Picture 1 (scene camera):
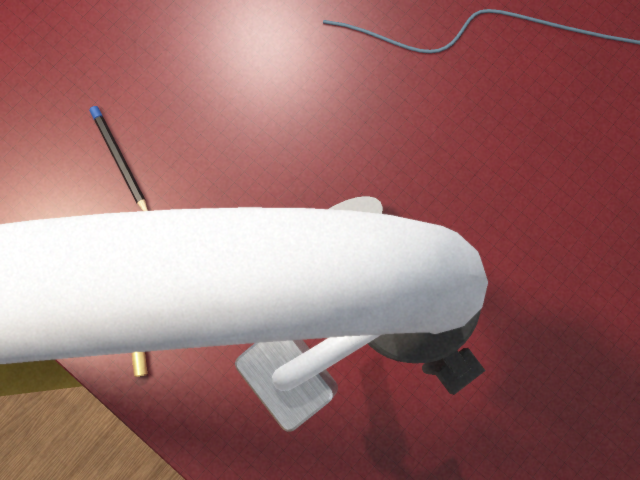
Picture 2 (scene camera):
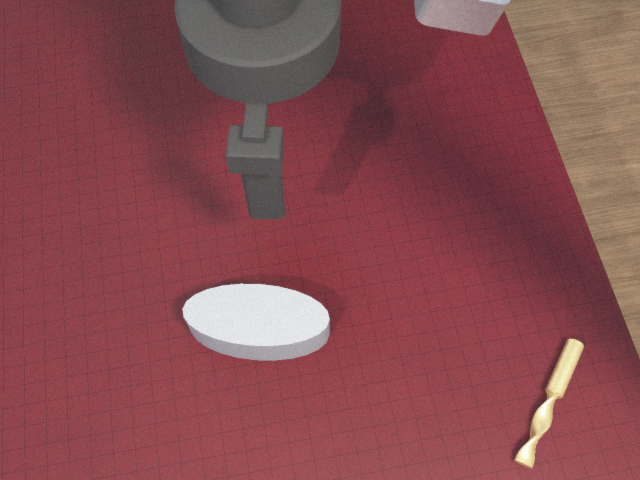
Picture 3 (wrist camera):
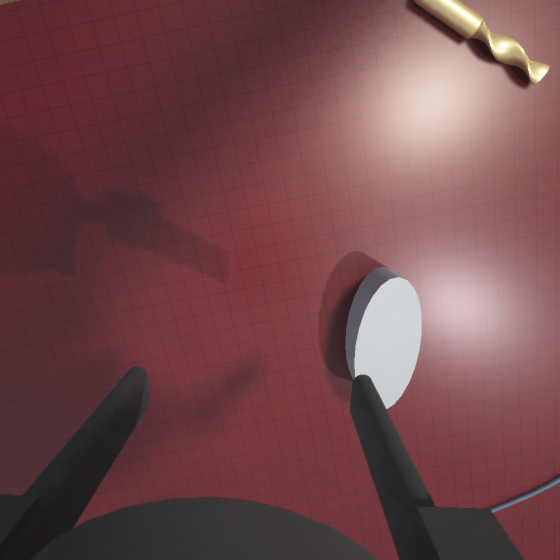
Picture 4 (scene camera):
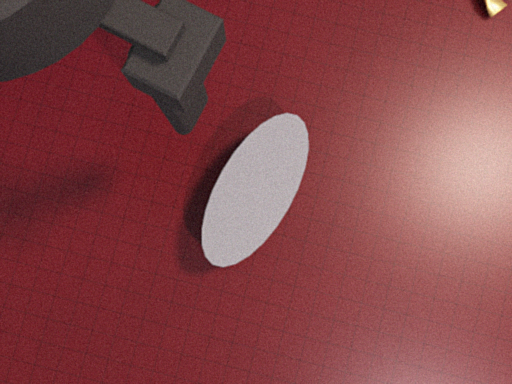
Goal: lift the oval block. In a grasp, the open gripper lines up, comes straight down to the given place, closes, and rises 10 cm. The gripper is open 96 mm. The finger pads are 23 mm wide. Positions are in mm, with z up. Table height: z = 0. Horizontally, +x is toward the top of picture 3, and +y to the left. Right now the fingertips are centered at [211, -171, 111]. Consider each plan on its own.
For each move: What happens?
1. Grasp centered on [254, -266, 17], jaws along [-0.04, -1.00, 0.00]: It slips out as the fingers close.
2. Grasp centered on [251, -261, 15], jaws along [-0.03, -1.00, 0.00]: A finger catches its edge, and pushes it aside.
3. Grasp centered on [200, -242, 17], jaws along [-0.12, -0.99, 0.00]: It's held firmly, and lifts cleanly.
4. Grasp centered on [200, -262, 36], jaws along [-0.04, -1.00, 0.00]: The fingers miss it, and close on air.
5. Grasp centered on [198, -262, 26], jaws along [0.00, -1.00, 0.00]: It's held firmly, and lifts cleanly.
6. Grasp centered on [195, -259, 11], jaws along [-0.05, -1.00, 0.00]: It's held firmly, and lifts cleanly.
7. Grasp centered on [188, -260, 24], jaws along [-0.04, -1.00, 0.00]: It's held firmly, and lifts cleanly.
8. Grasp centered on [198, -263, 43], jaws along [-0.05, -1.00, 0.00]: The fingers miss it, and close on air.
